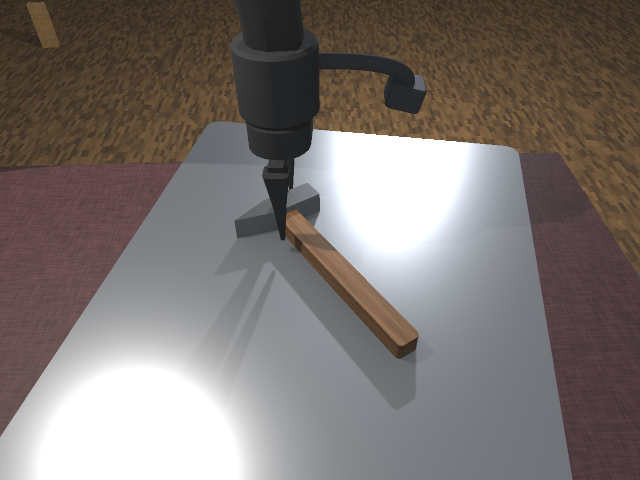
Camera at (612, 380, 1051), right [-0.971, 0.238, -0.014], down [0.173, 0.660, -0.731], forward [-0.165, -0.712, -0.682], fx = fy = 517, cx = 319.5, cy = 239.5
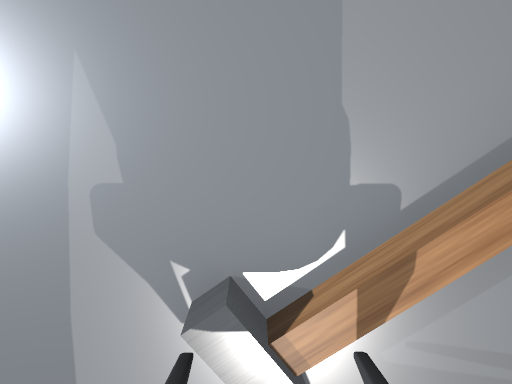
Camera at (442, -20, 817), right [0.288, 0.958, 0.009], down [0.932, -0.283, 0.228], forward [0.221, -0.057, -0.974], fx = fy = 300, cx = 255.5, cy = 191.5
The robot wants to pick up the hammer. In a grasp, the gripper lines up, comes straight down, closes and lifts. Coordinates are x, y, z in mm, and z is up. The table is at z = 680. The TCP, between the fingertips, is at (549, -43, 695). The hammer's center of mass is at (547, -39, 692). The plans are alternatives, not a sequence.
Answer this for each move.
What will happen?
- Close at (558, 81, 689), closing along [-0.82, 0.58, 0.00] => The fingers miss it, and close on air.
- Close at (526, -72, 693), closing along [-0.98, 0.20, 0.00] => It slips out as the fingers close.
